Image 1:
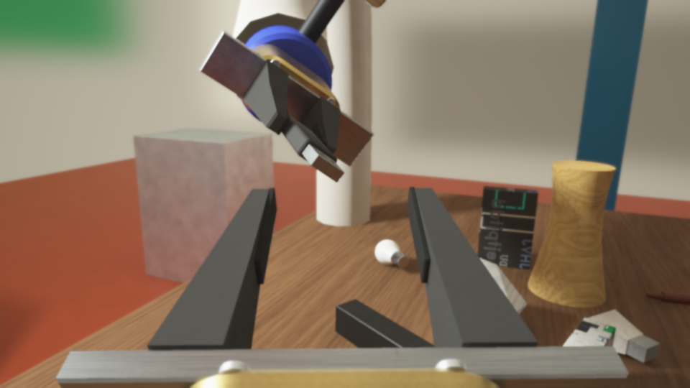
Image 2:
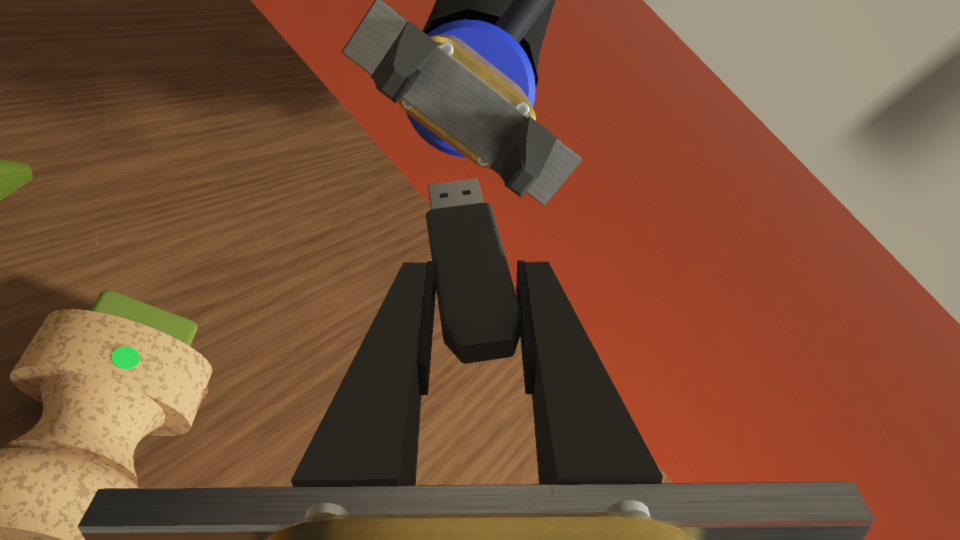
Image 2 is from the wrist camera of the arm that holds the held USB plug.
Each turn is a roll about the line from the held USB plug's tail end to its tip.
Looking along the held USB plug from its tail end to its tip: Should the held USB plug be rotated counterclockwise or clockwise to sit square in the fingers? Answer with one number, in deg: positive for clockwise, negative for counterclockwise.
3.1

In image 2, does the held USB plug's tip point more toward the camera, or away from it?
away

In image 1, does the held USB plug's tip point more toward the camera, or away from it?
toward

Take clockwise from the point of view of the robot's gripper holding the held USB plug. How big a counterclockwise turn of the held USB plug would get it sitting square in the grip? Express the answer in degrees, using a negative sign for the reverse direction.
-3.1
